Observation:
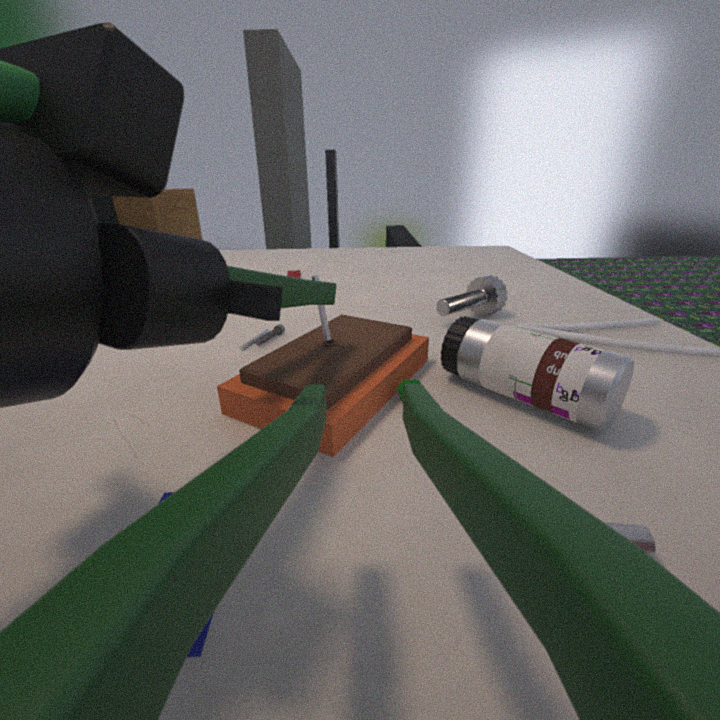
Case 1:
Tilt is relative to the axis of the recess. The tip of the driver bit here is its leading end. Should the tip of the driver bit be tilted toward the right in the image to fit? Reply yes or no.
no
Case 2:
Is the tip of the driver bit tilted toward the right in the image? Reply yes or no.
yes
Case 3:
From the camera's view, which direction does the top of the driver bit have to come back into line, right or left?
Right
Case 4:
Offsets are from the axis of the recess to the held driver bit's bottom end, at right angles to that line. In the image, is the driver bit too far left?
Yes
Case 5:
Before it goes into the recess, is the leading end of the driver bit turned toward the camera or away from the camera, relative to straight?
toward
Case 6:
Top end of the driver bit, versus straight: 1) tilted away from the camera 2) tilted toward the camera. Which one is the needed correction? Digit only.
2
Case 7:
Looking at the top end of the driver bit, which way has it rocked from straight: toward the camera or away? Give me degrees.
Away from the camera, 5°
